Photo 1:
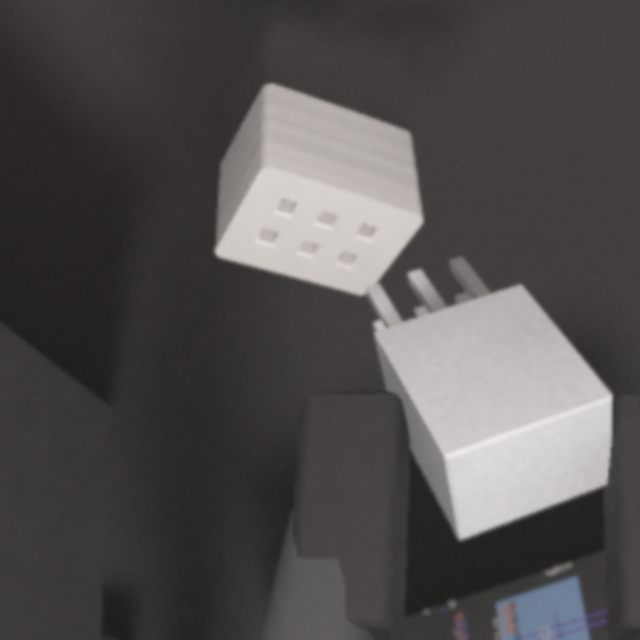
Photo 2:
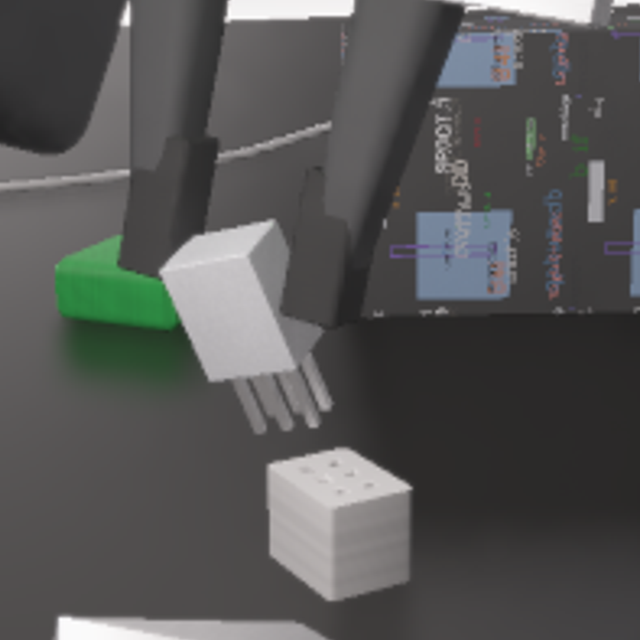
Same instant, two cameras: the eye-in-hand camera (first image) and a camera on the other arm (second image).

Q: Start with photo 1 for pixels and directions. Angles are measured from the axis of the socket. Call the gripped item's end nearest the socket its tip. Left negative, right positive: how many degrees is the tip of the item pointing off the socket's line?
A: -14°
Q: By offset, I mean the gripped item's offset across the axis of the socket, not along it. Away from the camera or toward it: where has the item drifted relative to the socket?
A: Away from it
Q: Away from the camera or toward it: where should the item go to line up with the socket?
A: Toward it
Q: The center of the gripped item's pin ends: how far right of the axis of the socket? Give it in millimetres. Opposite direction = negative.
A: +11
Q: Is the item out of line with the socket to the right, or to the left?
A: right
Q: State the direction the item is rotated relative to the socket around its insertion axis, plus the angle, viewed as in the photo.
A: counterclockwise, 35°
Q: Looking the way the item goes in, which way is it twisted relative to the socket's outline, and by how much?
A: Counterclockwise, 35°
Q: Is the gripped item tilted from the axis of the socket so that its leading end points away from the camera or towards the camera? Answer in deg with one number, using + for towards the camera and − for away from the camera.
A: -17
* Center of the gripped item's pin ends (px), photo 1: (418, 294)
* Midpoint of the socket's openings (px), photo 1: (318, 235)
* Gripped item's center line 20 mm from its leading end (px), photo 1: (484, 393)
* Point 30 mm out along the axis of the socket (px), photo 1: (330, 457)
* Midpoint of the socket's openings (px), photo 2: (338, 476)
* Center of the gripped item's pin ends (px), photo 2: (294, 419)
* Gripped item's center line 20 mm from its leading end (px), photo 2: (247, 313)
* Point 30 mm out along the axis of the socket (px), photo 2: (336, 290)
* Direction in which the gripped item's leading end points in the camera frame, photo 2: [0.38, 0.85, 0.35]
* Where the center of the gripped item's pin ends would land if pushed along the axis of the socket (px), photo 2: (294, 453)
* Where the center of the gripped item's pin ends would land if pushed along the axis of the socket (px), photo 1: (413, 258)
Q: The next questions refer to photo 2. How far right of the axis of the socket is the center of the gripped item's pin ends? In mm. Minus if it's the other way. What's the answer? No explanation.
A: -7
